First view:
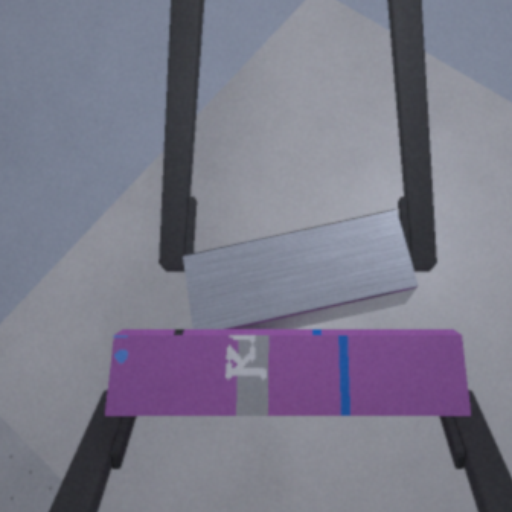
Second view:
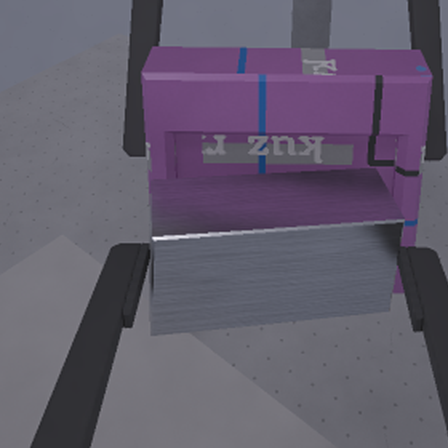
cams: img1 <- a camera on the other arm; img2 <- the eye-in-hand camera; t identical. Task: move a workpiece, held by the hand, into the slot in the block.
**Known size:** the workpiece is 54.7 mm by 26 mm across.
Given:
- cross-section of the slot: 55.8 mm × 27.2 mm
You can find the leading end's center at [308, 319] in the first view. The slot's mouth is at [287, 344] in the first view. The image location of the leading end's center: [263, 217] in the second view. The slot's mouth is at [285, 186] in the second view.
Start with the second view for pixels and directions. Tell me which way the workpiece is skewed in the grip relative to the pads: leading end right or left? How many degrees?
left, 12 deg
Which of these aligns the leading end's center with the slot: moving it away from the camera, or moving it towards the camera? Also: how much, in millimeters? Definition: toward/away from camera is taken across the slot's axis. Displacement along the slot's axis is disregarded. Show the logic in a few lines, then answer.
The second view: leading end at [263, 217], slot at [285, 186]
The first view: leading end at [308, 319], slot at [287, 344]
Let g be the gap along the axis, d the offset away from the second view's camera, and s the offset to the right in the second view
s ≈ -5.4 mm
In the second view it looks 7.3 mm out along the axis: 0.6 g + 0.8 d + 0.02 s = 7.3
In the first view it looks 6.1 mm out along the axis: 1.0 g - 0.1 d = 6.1
Solving: g = 6.5 mm, d = 4.4 mm
Answer: towards, 4.4 mm
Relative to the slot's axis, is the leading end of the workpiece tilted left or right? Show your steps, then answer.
Leading end at [263, 217]
20 mm back along its center line: [279, 278]
If it were straight, that would be at [260, 279]
The difference has a component of 18.6 px right
At about 4.61 px/mm, that's 18.6 / 4.61 = 4.0 mm
Its tail end leans asin(4.0 / 20) = 12° that way, so its leading end points left
Answer: left
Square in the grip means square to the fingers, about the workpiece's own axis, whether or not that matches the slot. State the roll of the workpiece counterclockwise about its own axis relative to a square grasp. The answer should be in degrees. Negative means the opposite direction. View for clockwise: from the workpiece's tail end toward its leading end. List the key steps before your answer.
Across its leading end, its midline runs from [151, 225] to [366, 210]
Square in the fingers, that would run from [151, 231] to [367, 204]
So it's rolled about 4° clockwise
Answer: -4
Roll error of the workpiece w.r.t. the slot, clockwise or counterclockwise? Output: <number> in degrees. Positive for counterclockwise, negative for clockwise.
-4
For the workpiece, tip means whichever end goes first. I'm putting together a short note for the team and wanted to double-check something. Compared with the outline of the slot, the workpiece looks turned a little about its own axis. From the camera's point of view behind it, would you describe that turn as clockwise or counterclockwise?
Clockwise
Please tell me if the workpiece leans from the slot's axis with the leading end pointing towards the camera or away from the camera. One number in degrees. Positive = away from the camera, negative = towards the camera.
0
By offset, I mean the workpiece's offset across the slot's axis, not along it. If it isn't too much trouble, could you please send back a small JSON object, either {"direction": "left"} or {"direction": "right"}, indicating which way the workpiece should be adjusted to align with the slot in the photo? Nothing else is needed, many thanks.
{"direction": "right"}
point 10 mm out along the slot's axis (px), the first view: [287, 302]
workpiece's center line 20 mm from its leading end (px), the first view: [292, 244]
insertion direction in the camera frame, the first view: [0.00, 0.91, -0.42]
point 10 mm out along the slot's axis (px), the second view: [285, 212]
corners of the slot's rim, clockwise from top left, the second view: [172, 138], [399, 141], [391, 231], [177, 228]
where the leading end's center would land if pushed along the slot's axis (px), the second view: [263, 200]
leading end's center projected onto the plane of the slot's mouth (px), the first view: [309, 346]
